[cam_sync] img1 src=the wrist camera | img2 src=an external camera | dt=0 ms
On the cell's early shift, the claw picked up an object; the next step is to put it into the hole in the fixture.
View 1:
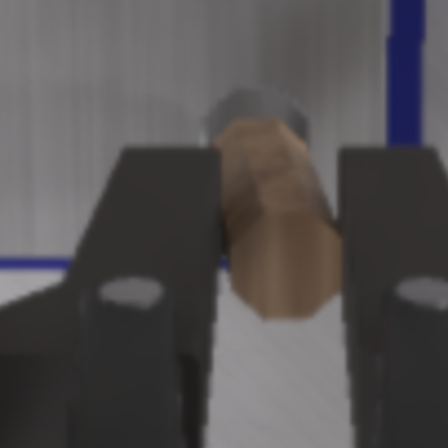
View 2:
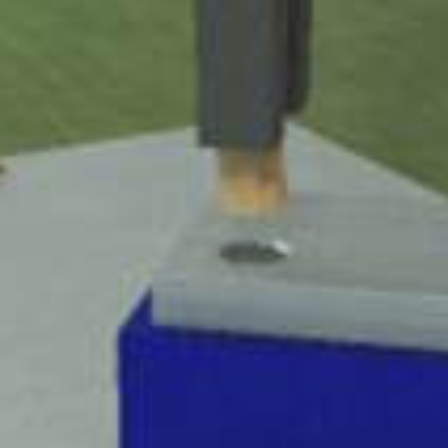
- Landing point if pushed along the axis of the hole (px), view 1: [256, 140]

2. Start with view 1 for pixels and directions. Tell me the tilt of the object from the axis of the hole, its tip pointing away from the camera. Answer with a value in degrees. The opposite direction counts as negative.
-2

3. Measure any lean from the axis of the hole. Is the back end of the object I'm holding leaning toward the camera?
No.
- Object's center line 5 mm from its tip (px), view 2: [251, 174]
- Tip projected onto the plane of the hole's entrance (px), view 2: [252, 251]
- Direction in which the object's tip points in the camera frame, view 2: [0.08, 0.84, 0.54]
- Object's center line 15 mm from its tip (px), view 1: [273, 219]
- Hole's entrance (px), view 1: [256, 140]
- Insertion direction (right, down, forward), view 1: [0.00, -0.20, 0.98]
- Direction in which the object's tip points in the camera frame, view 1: [-0.13, -0.23, 0.96]
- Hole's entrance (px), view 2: [252, 251]
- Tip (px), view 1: [255, 165]

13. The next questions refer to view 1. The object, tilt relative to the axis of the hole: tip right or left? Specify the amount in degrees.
7° left
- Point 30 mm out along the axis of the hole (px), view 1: [252, 237]
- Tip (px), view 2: [253, 202]
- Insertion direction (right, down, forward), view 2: [0.01, 0.90, 0.44]
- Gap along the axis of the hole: 8.7 mm

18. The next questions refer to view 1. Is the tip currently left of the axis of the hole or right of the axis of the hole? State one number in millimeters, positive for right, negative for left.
0.0

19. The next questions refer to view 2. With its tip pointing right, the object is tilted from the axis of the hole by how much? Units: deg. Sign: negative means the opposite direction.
4
